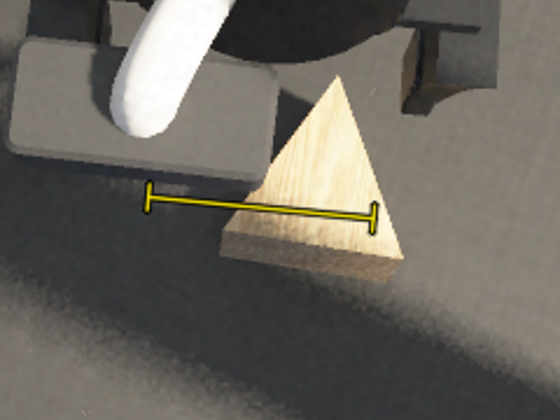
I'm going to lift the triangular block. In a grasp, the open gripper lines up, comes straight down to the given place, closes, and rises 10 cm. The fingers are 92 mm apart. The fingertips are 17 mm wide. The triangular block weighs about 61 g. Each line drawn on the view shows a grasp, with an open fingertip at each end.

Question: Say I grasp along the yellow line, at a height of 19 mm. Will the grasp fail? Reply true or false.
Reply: true
